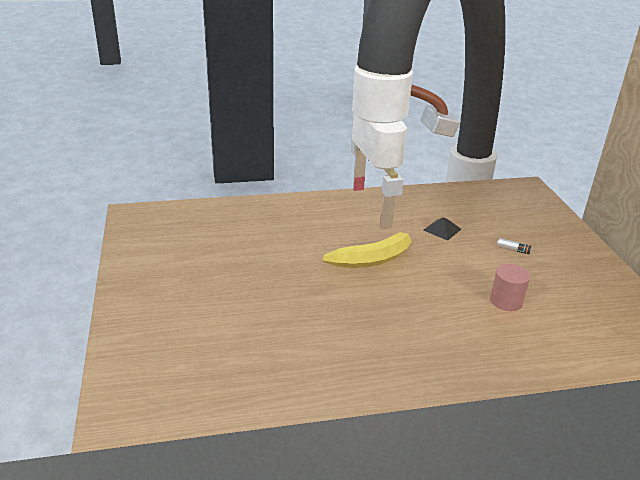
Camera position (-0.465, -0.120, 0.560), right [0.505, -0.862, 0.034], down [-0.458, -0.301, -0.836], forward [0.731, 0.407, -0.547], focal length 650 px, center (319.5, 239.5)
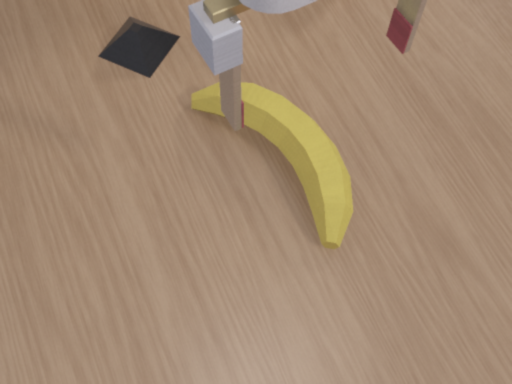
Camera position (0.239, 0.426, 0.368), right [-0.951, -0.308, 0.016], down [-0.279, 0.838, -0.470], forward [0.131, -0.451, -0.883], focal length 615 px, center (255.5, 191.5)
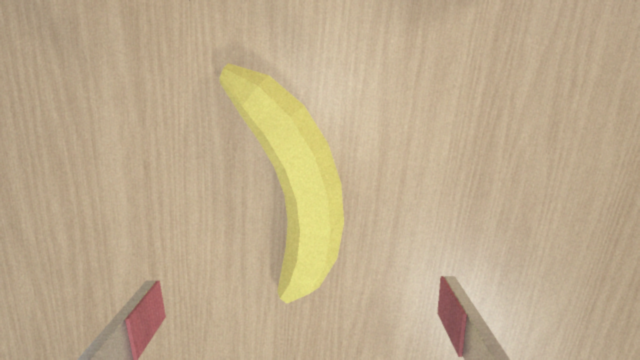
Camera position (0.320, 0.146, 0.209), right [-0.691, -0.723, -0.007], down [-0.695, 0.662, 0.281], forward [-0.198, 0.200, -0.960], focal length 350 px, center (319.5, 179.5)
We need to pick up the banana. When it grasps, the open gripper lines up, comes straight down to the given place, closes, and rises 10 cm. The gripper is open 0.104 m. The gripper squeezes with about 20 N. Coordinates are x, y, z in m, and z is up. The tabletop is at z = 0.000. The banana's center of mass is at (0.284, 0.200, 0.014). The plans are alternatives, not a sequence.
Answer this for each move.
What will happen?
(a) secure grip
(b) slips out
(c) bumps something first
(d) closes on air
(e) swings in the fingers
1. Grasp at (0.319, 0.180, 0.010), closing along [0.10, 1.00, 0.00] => a
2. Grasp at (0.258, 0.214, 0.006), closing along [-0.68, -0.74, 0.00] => a
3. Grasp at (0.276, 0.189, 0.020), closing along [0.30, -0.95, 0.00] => c
